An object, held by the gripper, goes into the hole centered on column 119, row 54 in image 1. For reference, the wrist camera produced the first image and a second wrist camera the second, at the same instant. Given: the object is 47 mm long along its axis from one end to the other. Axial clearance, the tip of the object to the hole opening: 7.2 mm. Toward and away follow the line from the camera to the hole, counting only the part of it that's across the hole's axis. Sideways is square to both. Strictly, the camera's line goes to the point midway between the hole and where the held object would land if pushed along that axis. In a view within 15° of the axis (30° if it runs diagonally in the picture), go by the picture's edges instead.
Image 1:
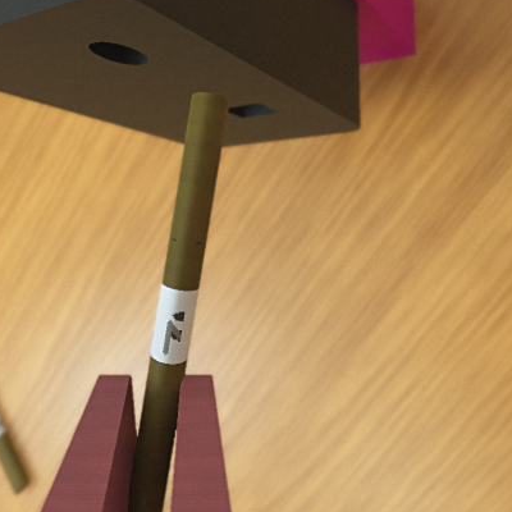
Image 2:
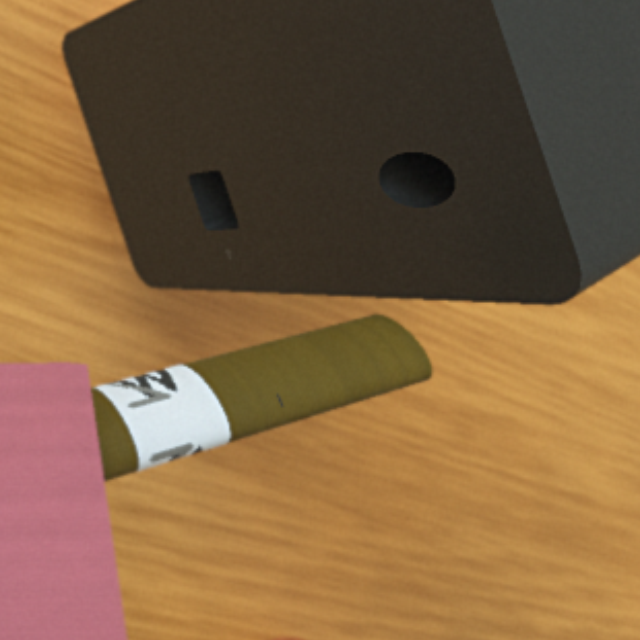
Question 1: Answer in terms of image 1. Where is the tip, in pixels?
[210, 99]
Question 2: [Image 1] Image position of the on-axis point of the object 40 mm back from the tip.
[152, 462]
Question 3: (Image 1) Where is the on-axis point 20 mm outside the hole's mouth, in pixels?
[116, 221]
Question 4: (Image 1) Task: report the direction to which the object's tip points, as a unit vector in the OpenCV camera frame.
[0.16, -0.99, -0.02]
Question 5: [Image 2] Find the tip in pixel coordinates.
[398, 346]
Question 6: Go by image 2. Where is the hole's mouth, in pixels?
[415, 180]
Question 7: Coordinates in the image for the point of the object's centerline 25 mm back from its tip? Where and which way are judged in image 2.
[147, 418]
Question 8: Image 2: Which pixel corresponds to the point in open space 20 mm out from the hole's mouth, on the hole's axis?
[242, 261]
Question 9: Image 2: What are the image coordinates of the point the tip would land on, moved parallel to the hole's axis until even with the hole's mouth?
[454, 314]
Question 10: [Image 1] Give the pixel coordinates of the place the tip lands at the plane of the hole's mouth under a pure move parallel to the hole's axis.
[210, 34]
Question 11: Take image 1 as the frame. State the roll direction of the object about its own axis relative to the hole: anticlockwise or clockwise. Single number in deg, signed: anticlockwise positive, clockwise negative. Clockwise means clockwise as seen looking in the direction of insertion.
-33
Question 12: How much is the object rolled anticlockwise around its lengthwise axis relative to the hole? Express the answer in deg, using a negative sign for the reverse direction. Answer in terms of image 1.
-33
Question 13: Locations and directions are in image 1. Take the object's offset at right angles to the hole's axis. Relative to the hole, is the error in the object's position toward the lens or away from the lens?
Toward the lens
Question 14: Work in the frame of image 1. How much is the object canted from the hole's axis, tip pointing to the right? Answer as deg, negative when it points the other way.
9
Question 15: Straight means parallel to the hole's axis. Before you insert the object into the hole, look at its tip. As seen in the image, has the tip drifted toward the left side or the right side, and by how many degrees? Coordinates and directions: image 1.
The right side, 9 degrees
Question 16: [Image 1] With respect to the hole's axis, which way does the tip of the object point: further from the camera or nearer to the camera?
Nearer
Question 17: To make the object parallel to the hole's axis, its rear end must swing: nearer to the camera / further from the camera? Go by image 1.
Nearer
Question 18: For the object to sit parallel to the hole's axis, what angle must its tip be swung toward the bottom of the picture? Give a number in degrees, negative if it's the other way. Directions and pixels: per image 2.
-10
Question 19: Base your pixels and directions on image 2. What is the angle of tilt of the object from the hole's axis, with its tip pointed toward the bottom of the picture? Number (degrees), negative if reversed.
10
